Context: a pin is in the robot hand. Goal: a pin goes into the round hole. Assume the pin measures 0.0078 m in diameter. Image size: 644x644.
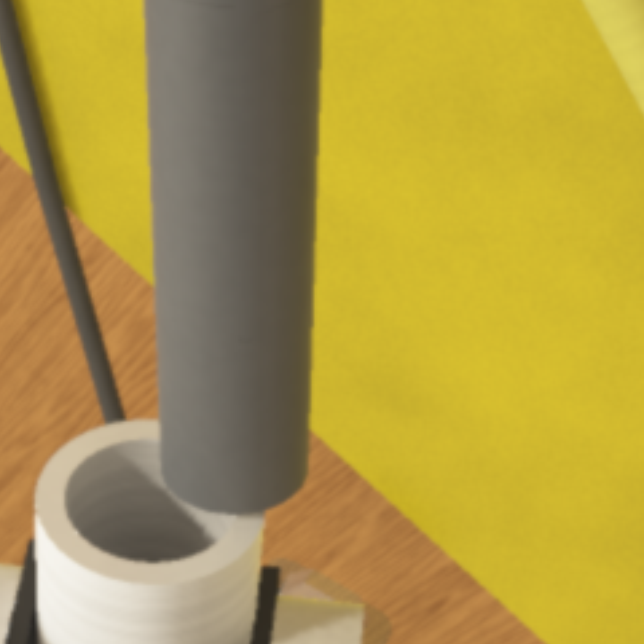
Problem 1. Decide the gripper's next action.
Swing the pin's rear end 3.5 degrees right and 4.7 degrees towards the camera, pivoting on its tip. Shift the pin 4.2 mm left and 2.3 mm towards the camera. Then push it straight in.
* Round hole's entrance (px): x=151, y=499
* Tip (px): x=234, y=466
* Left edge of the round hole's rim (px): x=64, y=493
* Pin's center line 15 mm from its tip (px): x=234, y=219
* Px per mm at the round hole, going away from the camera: 13.8
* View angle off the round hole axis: 44.5 degrees
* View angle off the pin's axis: 50.3 degrees
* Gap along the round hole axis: 0.5 mm
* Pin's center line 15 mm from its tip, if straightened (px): x=253, y=236
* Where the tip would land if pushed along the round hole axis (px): x=234, y=473
